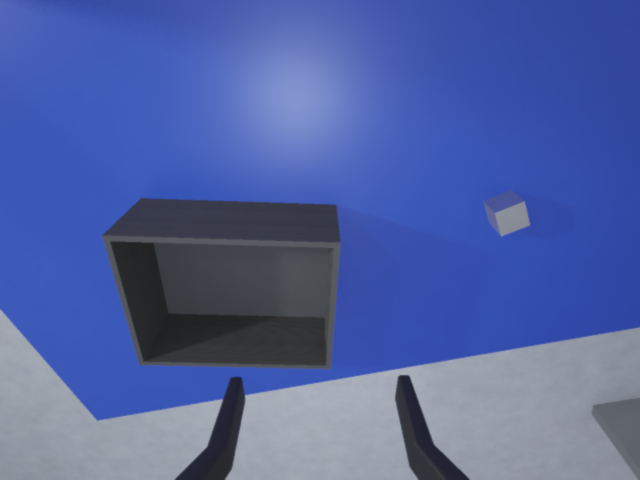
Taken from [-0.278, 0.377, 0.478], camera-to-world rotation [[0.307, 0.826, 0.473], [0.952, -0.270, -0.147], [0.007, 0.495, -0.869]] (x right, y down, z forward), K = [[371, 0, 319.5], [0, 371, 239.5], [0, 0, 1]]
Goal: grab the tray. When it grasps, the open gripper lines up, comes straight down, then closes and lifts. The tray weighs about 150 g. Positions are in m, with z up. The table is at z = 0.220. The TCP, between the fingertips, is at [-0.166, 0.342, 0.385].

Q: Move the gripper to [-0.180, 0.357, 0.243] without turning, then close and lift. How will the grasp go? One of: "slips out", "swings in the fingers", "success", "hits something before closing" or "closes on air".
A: closes on air

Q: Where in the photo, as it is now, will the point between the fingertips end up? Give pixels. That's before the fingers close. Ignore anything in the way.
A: [334, 195]

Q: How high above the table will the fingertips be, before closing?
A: 0.023 m
